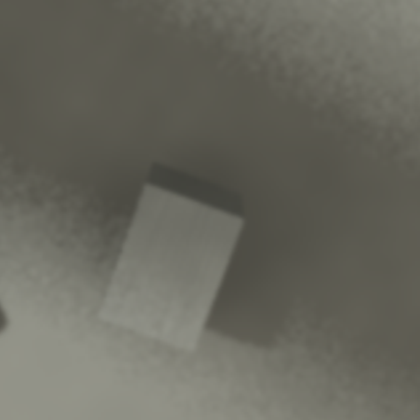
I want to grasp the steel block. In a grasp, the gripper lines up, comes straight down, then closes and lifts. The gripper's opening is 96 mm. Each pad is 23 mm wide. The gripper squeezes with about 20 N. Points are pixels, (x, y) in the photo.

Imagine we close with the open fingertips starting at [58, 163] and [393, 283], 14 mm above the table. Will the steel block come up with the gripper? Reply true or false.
true
